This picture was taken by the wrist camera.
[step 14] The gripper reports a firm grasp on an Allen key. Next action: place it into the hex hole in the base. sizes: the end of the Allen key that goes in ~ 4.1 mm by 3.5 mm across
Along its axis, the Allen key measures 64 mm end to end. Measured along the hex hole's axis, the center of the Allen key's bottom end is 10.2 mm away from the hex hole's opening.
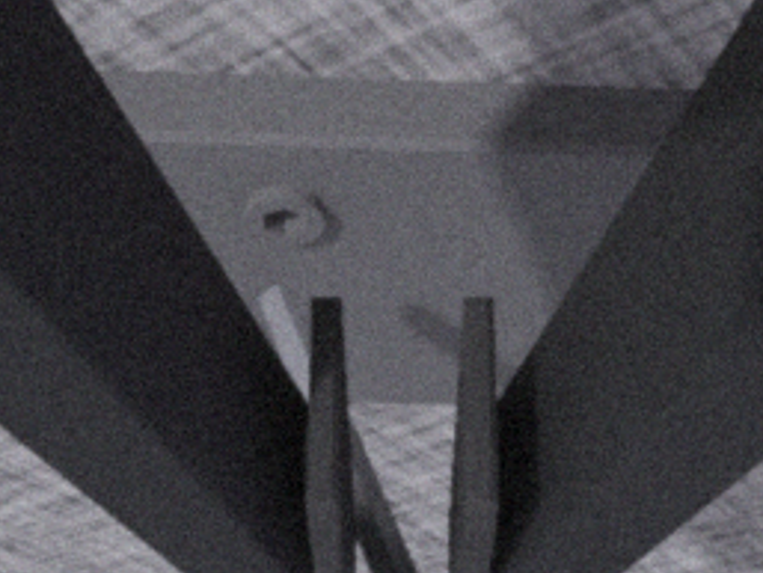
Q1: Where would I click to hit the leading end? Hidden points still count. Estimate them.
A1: [278, 296]
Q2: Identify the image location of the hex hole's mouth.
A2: [284, 223]
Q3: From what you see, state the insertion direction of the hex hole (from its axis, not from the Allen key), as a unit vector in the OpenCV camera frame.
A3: [0.00, -0.93, 0.36]
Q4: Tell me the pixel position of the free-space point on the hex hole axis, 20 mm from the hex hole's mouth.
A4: [279, 403]
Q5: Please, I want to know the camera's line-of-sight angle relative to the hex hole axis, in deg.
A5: 56°
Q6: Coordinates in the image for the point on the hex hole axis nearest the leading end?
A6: [281, 313]
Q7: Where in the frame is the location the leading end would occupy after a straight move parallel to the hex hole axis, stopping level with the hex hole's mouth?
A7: [280, 204]
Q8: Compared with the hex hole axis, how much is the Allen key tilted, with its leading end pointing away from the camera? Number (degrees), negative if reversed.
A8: 9
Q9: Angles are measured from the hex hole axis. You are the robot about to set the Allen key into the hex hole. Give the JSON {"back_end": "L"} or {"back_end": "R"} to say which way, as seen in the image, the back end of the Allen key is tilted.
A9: {"back_end": "R"}
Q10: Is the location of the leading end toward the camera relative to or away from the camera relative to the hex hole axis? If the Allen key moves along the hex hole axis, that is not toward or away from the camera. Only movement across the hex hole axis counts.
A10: toward
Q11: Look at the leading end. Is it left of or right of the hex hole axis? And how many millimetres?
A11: 0 mm
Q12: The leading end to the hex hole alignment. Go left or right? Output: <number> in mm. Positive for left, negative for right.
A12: 0
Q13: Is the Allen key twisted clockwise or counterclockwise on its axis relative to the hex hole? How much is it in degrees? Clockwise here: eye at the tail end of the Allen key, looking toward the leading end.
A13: Hard to tell from this view: somewhere between 6° clockwise and 24° counterclockwise. I'd look again from closer, or from another side.
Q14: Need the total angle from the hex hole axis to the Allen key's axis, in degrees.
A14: 21°
